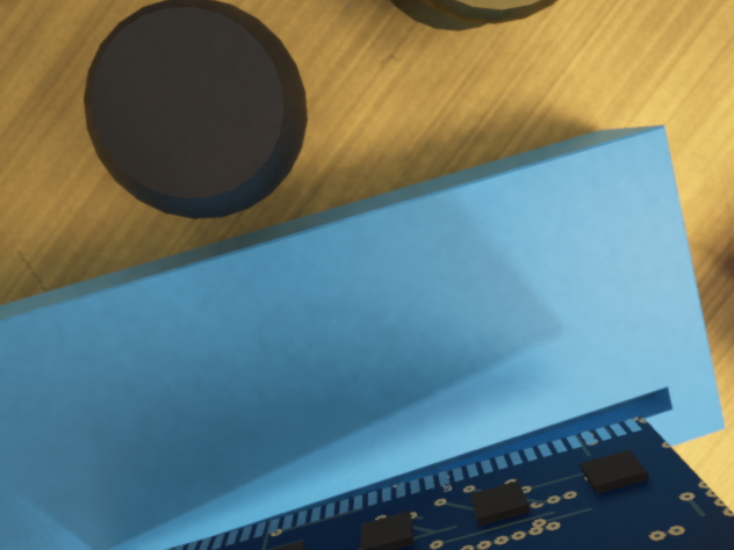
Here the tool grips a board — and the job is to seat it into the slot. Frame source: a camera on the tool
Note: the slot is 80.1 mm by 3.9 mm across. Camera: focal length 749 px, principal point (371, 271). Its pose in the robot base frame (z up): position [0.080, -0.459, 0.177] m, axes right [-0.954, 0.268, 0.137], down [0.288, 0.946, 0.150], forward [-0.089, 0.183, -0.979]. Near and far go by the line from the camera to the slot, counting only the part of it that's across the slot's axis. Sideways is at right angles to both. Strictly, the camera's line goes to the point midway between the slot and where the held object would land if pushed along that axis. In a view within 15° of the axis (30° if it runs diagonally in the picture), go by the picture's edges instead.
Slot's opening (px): (426, 478)
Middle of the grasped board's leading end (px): (367, 497)
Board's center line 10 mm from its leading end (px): (367, 536)
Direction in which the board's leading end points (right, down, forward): [0.00, -0.19, 0.98]
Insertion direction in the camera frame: [-0.14, -0.15, 0.98]
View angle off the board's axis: 27.5 degrees
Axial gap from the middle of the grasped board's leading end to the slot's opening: 8.2 mm
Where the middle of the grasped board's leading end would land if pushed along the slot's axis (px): (360, 472)

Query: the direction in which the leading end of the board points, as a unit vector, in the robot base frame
[-0.14, 0.00, -0.99]

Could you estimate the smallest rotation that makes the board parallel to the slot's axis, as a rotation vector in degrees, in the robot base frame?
[0, -8, 0]

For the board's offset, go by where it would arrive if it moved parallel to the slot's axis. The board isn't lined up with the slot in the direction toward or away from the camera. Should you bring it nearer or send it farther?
Farther

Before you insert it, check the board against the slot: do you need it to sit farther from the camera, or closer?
Farther

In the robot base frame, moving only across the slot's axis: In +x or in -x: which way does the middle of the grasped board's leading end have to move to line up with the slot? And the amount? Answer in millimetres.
9.3 mm -x

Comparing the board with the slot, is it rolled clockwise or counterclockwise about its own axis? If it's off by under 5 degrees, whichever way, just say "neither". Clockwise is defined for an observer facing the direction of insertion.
neither

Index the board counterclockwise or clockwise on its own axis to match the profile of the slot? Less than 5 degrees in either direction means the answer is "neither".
neither

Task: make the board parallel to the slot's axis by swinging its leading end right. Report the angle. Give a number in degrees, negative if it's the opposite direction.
-8.2

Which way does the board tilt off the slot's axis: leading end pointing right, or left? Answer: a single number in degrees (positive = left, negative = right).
-8.2

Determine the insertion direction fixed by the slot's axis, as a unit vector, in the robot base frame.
[0.00, 0.00, -1.00]
